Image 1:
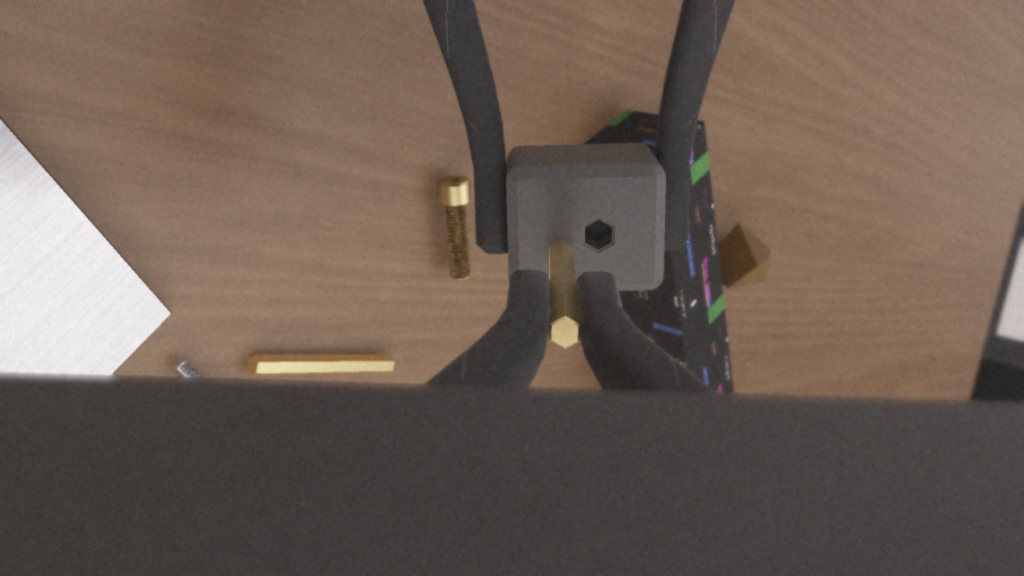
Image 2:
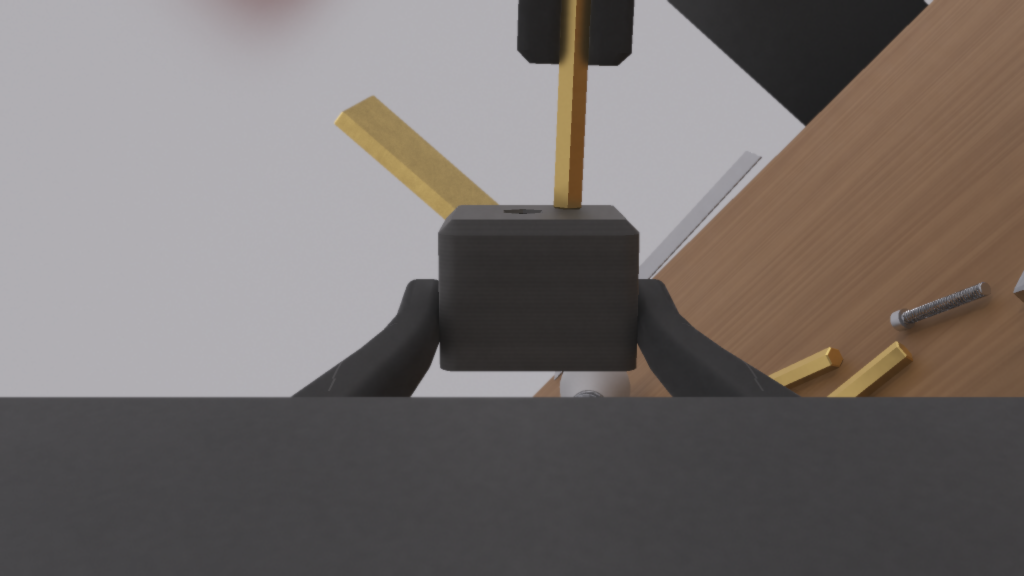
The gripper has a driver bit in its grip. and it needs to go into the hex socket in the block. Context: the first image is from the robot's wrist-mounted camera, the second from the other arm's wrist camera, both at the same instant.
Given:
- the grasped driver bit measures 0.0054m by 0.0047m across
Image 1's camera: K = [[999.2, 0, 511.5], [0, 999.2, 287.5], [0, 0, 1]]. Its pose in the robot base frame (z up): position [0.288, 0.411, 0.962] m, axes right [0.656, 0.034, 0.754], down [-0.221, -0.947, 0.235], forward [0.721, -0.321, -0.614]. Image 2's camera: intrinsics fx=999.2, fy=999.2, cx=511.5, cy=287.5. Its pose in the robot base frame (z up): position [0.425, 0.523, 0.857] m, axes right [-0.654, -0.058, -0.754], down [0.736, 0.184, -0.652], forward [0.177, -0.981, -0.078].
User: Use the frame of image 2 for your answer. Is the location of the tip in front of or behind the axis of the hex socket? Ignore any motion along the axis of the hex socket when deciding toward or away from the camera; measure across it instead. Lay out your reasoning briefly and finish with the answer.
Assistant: Image 2: tip at [567, 208], hex socket at [522, 211]
Image 1: tip at [560, 252], hex socket at [598, 235]
Let g be the gap along the axis, d the offset away from image 2's camera, and s the offset to the right in image 2
s ≈ 7.4 mm
In image 2 it looks 0.6 mm out along the axis: 0.99 g + 0.11 d = 0.6
In image 1 it looks 1.0 mm out along the axis: 0.28 g + 0.91 d - 0.29 s = 1.0
Solving: g = 0.2 mm, d = 3.4 mm
Answer: behind
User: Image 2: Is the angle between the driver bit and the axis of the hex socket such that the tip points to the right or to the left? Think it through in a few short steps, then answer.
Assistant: Tip at [567, 208]
30 mm back along its center line: [575, 24]
If it were straight, that would be at [569, 24]
The difference has a component of 5.8 px to the right
At about 6.14 px/mm, that's 5.8 / 6.14 = 0.9 mm
Its tail end leans asin(0.9 / 30) = 2° that way, so its tip points to the left
Answer: left
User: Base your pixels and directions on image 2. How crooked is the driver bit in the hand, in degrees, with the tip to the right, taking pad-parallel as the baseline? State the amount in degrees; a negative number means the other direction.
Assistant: 0
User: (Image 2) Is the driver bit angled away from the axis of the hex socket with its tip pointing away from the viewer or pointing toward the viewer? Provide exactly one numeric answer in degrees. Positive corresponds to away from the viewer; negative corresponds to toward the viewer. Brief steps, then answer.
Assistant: Tip at [567, 208]
30 mm back along its center line: [575, 24]
If it were straight, that would be at [569, 24]
The difference has a component of 0.3 px toward the viewer
At about 0.48 px/mm, that's 0.3 / 0.48 = 0.6 mm
Its tail end leans asin(0.6 / 30) = 1° that way, so its tip points away from the viewer
Answer: 1
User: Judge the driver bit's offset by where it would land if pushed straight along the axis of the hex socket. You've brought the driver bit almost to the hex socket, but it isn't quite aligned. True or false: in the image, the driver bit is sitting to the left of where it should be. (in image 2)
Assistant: False
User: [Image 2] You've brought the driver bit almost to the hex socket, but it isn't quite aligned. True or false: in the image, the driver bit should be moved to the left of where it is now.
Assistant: True
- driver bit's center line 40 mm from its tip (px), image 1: [564, 319]
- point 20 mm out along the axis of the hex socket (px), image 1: [607, 265]
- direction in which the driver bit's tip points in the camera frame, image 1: [0.03, -0.30, 0.95]
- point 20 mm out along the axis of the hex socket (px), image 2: [523, 88]
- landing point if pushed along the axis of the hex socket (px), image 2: [567, 209]
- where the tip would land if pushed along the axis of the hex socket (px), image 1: [560, 251]
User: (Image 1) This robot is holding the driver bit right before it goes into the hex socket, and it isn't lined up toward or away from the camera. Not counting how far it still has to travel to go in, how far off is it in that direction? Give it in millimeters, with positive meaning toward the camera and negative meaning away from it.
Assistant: -1.6 mm
